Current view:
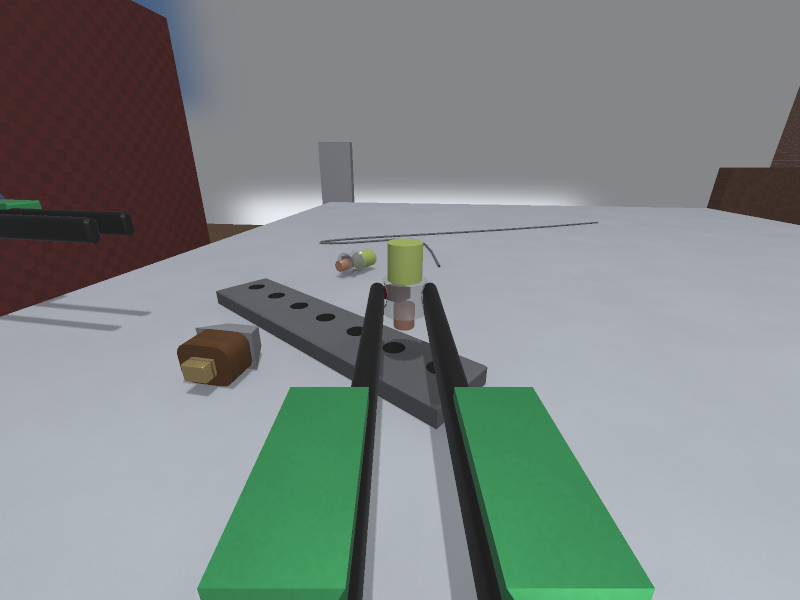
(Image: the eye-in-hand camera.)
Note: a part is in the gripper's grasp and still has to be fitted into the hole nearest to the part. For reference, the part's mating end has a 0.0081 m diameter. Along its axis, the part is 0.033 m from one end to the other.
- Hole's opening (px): (393, 347)
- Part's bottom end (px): (404, 326)
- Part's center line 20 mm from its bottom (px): (404, 277)
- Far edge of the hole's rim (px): (394, 341)
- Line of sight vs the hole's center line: 60°
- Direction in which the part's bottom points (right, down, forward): [0.00, 0.93, 0.36]
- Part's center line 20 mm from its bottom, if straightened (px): (404, 277)
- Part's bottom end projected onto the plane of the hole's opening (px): (403, 348)

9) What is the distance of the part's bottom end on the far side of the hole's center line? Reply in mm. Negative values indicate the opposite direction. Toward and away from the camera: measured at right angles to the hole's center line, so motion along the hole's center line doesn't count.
-1.0

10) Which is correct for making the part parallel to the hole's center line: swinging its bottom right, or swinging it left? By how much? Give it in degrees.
0°
